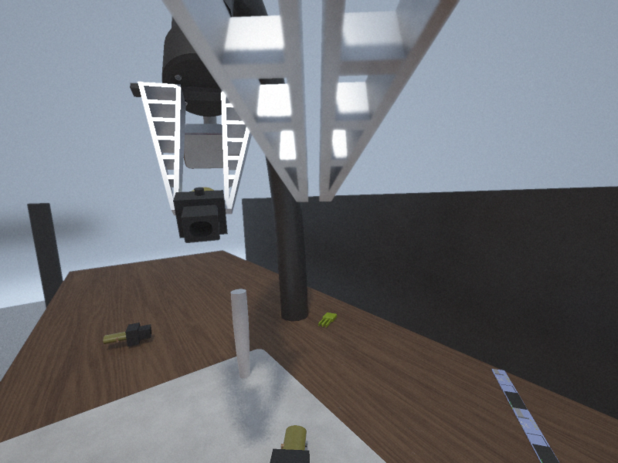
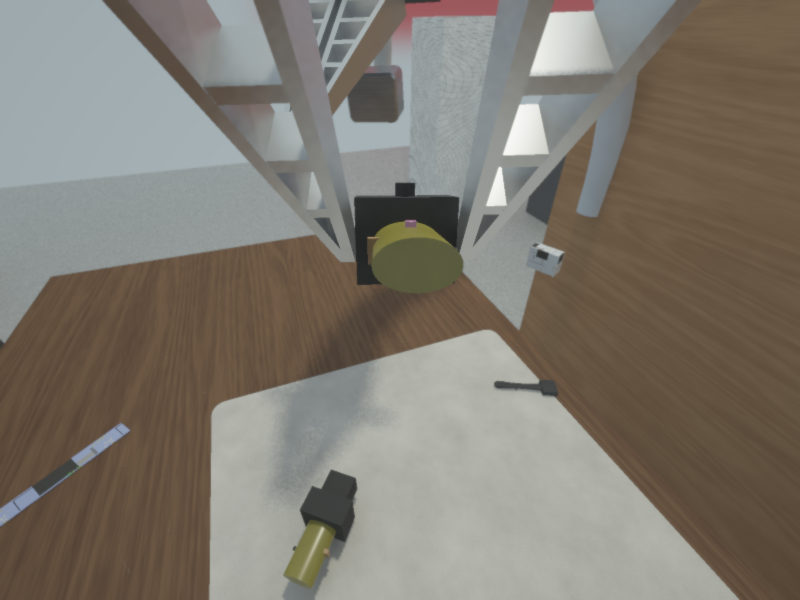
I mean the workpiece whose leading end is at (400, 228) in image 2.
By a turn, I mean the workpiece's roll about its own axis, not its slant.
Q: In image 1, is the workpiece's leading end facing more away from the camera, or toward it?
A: toward
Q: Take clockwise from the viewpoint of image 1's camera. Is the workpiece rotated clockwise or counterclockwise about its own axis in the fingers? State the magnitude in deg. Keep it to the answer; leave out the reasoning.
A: counterclockwise, 1°
